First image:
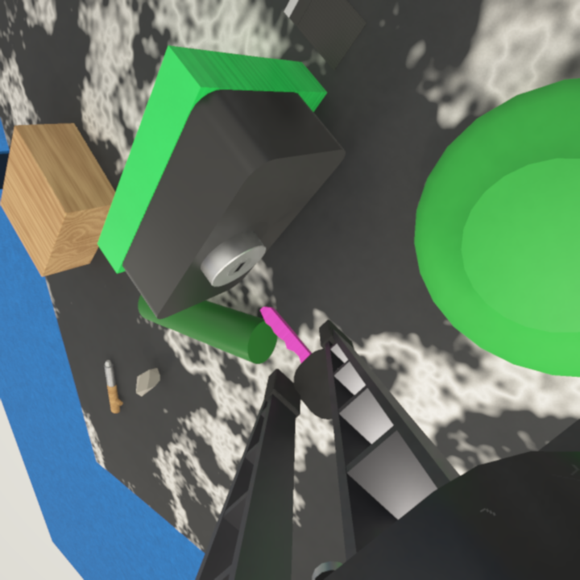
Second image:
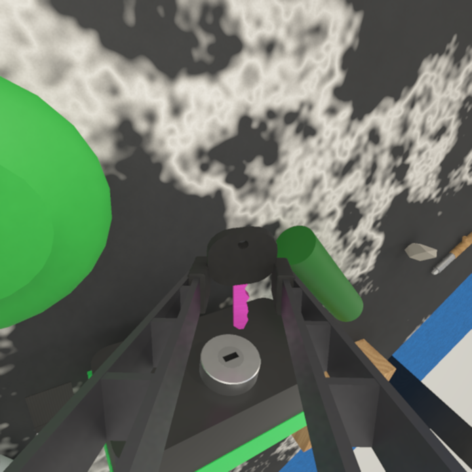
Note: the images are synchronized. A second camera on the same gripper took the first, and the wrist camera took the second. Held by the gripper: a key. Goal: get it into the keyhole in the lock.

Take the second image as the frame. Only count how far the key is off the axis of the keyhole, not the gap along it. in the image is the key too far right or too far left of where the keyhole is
too far right
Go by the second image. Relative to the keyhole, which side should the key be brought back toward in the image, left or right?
Left
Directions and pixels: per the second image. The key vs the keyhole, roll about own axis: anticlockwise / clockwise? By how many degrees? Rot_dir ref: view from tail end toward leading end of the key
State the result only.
clockwise, 20.9°
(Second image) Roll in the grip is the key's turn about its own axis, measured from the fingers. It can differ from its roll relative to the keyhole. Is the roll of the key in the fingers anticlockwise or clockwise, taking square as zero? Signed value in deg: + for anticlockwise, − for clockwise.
+10.4
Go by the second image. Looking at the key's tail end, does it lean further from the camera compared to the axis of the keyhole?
no
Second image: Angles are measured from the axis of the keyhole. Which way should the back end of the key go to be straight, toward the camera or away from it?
Away from the camera, by 9.1°.
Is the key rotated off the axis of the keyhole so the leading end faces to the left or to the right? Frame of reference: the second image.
right
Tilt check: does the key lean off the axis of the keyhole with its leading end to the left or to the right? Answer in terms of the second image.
right
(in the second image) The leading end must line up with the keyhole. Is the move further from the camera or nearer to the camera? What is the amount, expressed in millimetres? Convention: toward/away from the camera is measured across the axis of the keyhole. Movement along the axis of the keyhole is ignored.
0 mm
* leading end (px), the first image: x=263, y=308
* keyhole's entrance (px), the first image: x=239, y=267
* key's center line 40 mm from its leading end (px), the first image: x=321, y=377
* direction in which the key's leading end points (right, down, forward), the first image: [-0.63, -0.71, 0.31]
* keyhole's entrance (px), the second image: x=230, y=356
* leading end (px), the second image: x=240, y=326
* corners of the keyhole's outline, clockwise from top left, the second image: x=222, y=357, x=235, y=351, x=239, y=356, x=225, y=362
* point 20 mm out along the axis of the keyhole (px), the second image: x=235, y=327
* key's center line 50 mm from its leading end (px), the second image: x=242, y=243
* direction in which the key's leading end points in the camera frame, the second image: [0.00, 0.78, 0.63]
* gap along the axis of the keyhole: 22 mm
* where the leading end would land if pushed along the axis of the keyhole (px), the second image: x=235, y=358
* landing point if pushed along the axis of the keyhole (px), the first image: x=235, y=270
